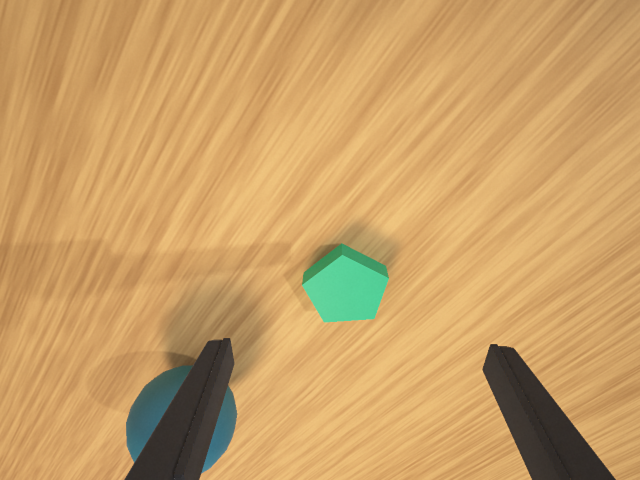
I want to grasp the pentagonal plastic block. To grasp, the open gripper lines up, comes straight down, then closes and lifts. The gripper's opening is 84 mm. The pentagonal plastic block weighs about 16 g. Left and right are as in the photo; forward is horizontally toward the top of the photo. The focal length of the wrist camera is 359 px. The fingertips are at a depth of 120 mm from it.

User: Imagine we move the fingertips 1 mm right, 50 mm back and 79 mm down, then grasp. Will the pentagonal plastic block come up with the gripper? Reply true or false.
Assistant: true
